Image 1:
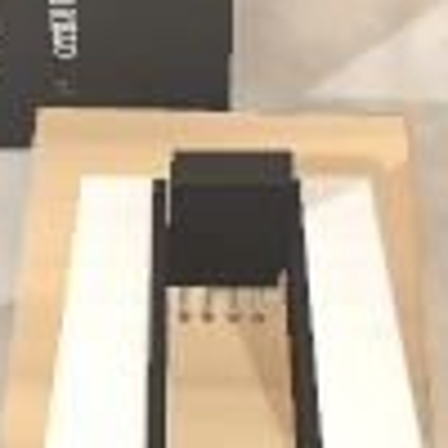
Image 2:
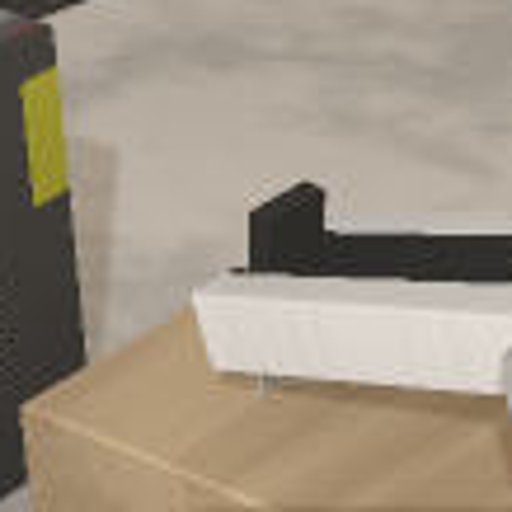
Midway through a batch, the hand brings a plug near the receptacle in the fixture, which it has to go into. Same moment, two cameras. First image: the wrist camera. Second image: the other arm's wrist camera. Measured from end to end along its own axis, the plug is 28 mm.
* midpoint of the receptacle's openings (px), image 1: (221, 316)
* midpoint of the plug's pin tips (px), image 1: (220, 304)
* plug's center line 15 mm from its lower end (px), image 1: (226, 235)
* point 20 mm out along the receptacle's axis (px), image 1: (224, 208)
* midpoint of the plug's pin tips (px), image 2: (279, 383)
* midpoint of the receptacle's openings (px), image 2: (281, 396)
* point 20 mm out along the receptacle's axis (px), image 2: (275, 266)
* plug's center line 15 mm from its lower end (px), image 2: (284, 287)
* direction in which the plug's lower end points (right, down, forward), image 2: [-0.15, 0.81, 0.57]
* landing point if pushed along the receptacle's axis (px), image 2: (280, 396)
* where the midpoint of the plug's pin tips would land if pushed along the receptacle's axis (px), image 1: (220, 315)
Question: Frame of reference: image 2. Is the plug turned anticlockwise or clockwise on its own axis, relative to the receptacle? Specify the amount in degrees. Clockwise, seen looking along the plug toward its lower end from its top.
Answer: 2 deg anticlockwise
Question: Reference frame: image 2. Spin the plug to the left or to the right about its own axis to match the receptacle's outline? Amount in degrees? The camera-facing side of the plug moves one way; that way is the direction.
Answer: 2 deg left
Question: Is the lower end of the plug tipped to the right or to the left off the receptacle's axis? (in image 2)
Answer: left
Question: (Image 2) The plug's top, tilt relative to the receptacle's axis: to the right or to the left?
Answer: right
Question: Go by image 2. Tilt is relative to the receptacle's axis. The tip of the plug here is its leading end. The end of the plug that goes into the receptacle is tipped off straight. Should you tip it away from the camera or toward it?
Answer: toward
